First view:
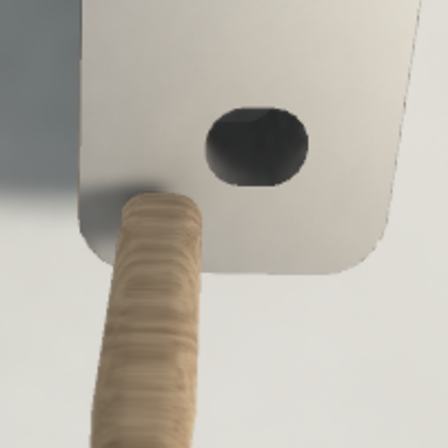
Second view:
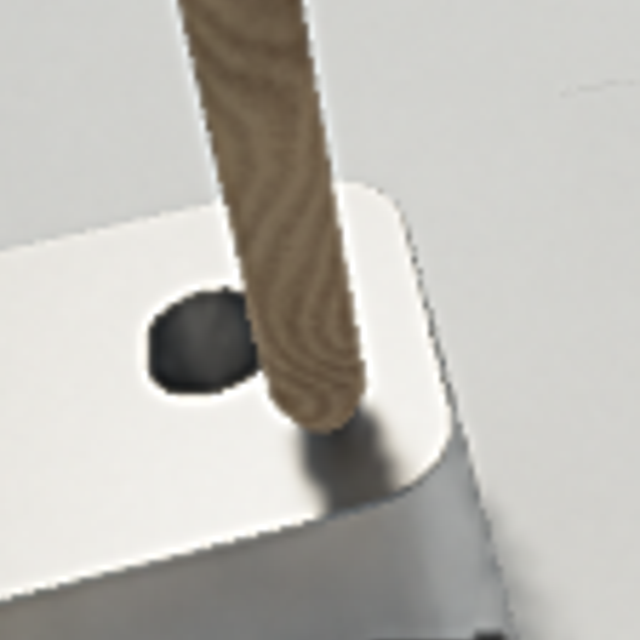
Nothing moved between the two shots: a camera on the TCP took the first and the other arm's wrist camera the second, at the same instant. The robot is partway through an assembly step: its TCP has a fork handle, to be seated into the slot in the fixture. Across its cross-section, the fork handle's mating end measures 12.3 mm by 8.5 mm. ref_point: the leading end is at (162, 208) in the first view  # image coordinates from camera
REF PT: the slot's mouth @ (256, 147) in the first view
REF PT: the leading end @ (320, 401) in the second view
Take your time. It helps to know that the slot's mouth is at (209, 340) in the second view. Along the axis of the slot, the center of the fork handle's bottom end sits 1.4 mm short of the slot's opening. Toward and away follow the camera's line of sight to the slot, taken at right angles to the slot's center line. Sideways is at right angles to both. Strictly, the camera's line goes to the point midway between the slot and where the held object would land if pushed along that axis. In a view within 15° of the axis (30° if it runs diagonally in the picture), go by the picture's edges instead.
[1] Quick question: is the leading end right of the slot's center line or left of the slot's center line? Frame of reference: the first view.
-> left
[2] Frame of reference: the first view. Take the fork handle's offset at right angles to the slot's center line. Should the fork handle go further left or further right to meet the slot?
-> right
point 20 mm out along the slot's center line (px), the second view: (142, 169)
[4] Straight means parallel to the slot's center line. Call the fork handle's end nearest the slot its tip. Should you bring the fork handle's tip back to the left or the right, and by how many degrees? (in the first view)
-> The left, 6.1°
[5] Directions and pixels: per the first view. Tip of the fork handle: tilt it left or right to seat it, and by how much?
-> Left by 6.1°
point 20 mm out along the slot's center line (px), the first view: (272, 191)
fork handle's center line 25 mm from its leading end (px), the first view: (155, 287)
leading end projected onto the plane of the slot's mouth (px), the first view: (162, 205)
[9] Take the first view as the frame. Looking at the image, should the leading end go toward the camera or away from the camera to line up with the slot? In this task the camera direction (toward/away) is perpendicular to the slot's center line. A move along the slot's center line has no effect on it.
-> toward
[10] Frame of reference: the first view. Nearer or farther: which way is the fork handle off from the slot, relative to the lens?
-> Farther
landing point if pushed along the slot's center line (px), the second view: (324, 412)
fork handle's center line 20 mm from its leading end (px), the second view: (287, 234)
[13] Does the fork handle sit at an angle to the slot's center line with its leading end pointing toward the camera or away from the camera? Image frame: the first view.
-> toward
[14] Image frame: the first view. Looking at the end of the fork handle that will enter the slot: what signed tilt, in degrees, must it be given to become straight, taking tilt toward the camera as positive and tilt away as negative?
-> -4.2°
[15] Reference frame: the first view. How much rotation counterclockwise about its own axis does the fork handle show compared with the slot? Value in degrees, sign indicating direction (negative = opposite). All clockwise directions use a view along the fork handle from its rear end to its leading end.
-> 1.4
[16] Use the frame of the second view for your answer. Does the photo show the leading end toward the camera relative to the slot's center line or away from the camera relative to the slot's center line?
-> toward
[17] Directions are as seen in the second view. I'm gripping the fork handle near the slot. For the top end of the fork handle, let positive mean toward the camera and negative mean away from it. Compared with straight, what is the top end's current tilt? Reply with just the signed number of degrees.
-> 5.3
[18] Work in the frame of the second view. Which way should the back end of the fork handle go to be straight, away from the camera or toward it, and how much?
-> Away from the camera, 5.3 degrees.
